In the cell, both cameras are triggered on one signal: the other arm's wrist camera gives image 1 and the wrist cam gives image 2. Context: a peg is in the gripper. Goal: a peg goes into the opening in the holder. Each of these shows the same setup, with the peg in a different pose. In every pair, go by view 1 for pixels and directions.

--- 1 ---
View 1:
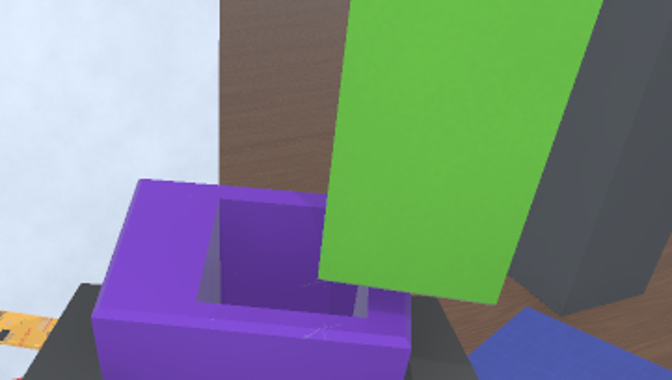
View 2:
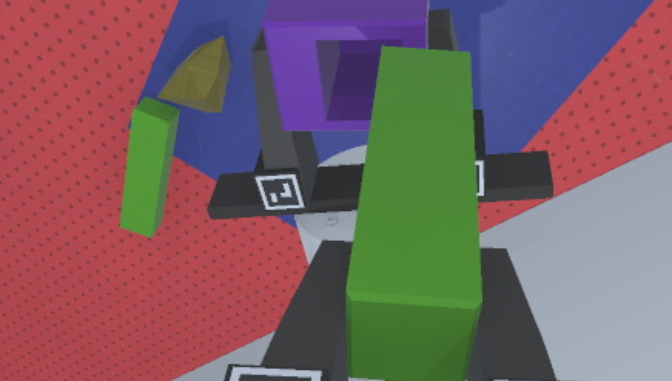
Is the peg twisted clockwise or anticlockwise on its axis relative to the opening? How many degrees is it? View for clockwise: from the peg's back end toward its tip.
5° clockwise
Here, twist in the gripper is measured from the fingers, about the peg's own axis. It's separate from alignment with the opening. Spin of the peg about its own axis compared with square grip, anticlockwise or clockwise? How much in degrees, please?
2° clockwise
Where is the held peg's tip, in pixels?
(410, 244)
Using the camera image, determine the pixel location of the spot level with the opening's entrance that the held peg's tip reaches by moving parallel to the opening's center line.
(405, 265)

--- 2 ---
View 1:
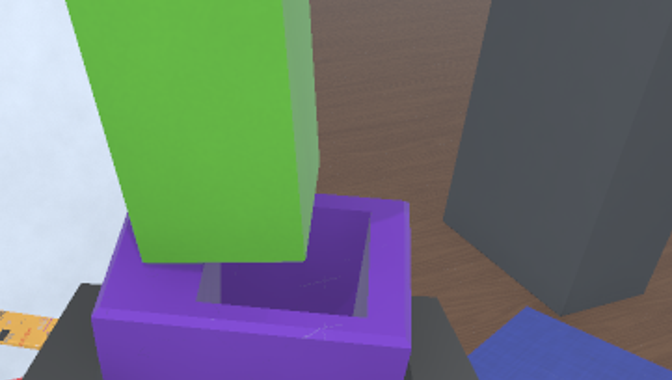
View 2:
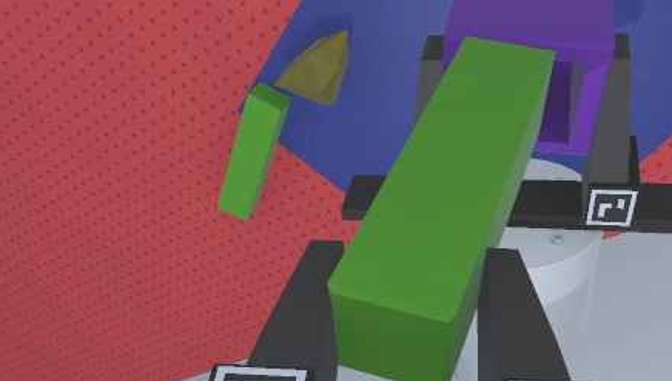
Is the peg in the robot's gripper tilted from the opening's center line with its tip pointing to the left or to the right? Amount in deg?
9° right
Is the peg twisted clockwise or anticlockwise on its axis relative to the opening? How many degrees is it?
1° clockwise
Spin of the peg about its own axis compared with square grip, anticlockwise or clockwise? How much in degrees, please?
1° anticlockwise
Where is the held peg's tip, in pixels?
(235, 216)
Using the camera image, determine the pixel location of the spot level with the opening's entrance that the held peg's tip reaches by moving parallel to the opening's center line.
(235, 226)

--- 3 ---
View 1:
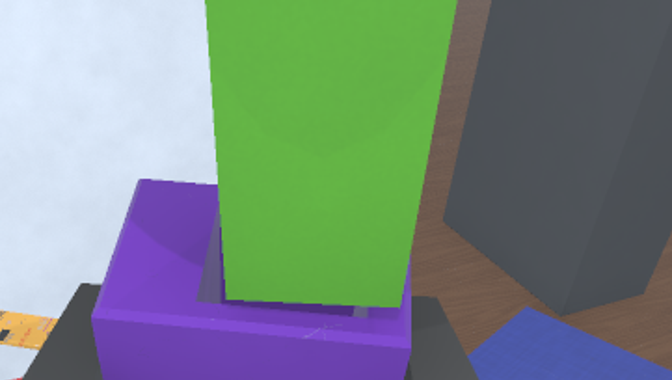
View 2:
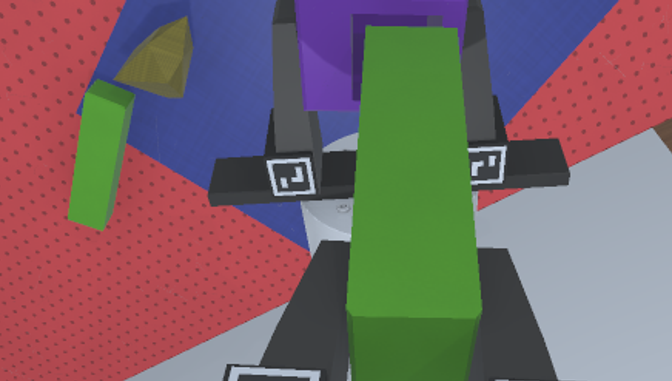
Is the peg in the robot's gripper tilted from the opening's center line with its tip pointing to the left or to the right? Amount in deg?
2° right
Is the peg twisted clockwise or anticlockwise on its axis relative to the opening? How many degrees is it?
1° anticlockwise
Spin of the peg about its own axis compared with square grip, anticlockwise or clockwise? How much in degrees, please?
0°
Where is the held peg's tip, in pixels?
(315, 250)
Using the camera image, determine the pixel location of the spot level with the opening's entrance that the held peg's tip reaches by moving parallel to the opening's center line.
(314, 261)

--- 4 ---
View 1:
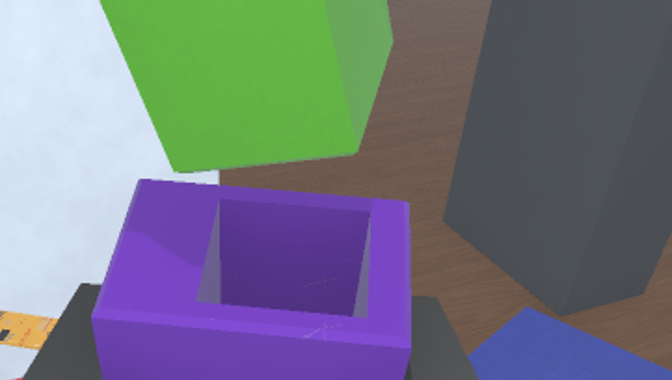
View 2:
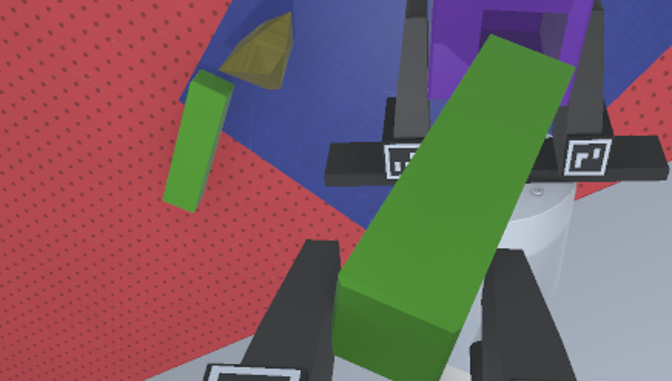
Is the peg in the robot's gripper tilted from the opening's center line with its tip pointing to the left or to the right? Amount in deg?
19° right
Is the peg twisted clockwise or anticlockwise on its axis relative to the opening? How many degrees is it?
10° clockwise
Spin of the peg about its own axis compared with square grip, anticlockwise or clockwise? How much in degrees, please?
10° clockwise
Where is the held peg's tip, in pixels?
(287, 113)
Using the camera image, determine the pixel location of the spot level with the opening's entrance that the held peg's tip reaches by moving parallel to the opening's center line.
(278, 249)

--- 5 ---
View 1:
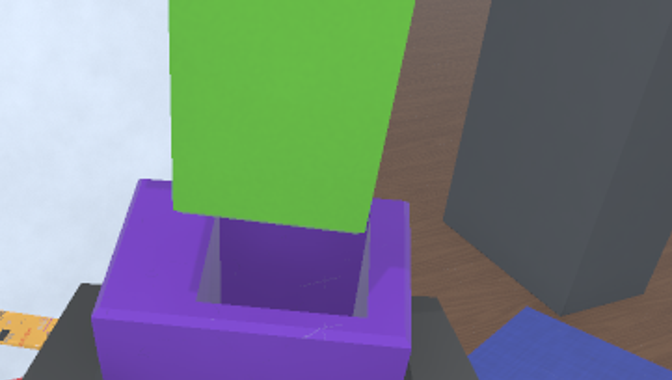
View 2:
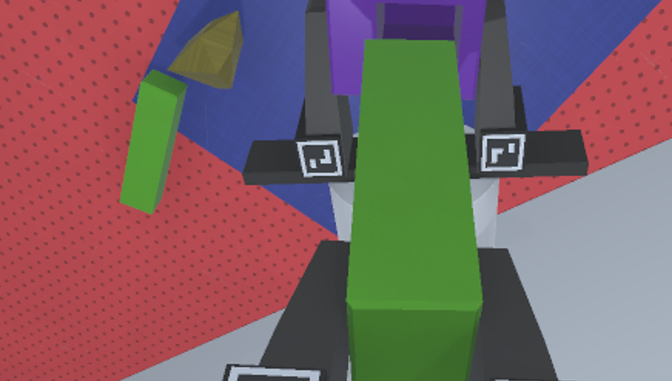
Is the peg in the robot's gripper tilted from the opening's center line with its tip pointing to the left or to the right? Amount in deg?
2° left
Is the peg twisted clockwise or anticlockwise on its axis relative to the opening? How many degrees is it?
0°
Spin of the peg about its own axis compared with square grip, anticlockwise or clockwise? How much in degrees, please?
0°
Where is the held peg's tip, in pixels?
(276, 172)
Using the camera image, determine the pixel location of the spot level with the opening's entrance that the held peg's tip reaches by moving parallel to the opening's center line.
(271, 261)

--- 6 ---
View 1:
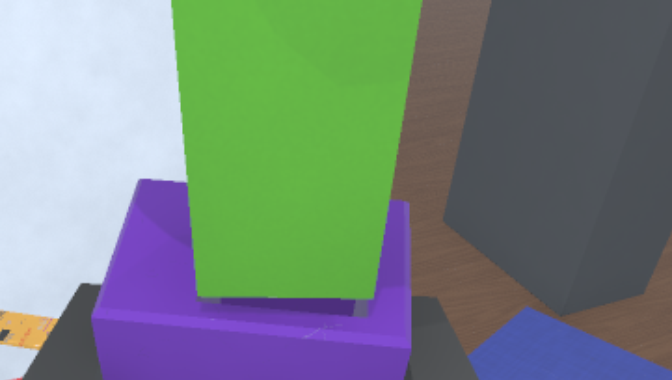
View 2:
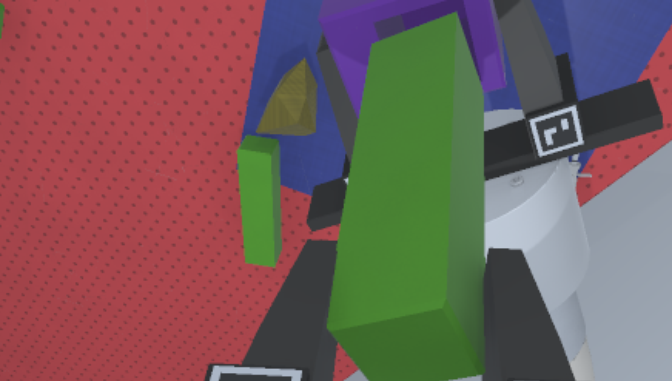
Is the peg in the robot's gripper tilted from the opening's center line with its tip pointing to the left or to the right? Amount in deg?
2° right
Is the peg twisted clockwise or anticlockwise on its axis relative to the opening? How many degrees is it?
5° anticlockwise
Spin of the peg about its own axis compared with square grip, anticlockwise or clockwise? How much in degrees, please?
24° anticlockwise
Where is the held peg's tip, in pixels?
(285, 244)
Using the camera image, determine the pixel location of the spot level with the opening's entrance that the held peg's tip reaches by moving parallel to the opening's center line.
(283, 262)
